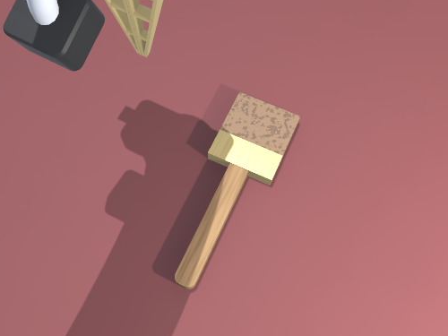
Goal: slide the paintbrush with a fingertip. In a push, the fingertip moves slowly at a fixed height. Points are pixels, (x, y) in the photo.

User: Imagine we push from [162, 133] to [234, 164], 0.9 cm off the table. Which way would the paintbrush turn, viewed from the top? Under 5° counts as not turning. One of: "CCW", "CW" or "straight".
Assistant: straight
